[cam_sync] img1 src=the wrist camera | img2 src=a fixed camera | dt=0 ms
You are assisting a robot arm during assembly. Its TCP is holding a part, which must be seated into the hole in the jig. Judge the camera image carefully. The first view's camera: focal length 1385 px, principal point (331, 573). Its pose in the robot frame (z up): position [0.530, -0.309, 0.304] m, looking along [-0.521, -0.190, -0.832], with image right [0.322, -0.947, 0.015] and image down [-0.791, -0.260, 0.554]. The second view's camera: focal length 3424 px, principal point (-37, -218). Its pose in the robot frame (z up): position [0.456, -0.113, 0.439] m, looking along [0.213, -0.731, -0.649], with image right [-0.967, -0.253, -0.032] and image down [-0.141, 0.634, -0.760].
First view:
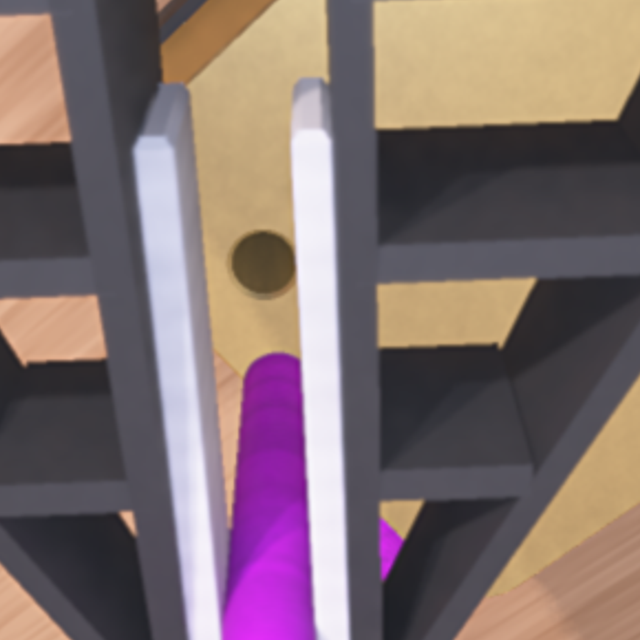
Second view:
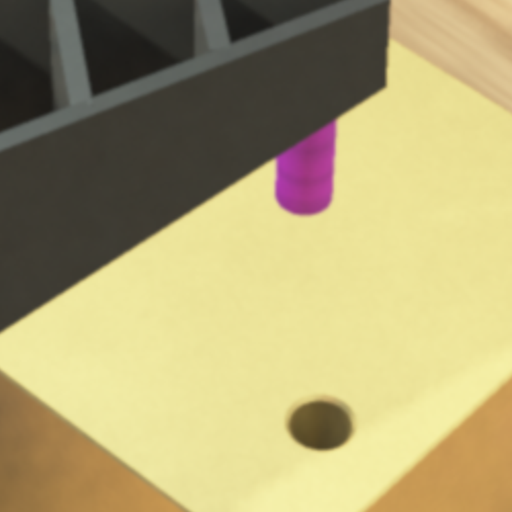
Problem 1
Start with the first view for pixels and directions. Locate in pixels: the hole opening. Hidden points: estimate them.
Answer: (263, 265)
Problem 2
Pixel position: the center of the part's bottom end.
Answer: (278, 381)
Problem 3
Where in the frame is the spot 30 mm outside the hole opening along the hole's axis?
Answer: (253, 414)
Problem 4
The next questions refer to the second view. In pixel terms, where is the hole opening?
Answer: (320, 422)
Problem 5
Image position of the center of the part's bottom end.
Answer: (303, 199)
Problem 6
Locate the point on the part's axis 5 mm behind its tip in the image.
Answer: (305, 160)
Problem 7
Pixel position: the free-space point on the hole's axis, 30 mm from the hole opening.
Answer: (332, 207)
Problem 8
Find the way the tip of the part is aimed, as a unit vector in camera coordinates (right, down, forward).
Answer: [0.03, 0.76, 0.65]
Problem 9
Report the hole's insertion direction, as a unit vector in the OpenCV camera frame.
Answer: [0.03, 0.76, 0.65]
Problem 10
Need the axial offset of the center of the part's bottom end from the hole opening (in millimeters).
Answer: 29 mm
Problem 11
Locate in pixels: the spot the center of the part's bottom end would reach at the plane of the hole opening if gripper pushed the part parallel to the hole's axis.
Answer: (293, 408)
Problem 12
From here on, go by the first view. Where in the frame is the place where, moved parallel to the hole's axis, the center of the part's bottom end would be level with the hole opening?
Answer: (283, 240)
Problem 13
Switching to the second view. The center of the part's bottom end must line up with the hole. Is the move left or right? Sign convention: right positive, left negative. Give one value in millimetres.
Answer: 3
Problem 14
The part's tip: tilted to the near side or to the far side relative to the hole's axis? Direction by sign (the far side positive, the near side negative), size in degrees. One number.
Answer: 0.0
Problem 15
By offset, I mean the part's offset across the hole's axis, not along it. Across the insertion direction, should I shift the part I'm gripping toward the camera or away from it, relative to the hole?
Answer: I should shift it toward the camera.
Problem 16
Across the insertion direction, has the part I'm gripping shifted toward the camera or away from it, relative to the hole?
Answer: It has shifted away from the camera.
